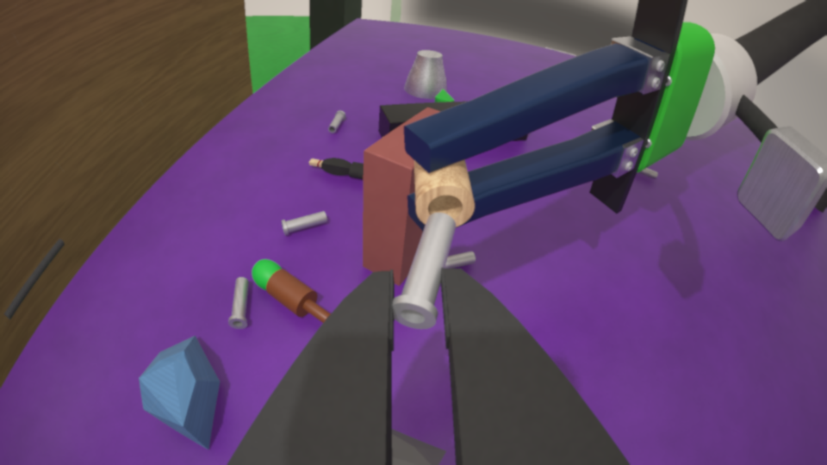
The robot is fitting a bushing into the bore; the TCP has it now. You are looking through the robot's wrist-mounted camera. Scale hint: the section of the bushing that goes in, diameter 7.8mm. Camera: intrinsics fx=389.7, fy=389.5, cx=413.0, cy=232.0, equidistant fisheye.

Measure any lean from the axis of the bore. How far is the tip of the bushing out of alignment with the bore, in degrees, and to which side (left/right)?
16 degrees, right
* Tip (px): (441, 223)
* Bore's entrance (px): (445, 208)
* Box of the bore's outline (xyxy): [428, 195, 462, 220]
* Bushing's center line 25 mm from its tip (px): (417, 300)
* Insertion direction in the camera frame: [-0.02, -0.71, 0.70]
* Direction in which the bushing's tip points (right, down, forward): [0.26, -0.71, 0.66]
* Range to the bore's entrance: 10.7 cm
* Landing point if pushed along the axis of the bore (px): (440, 208)
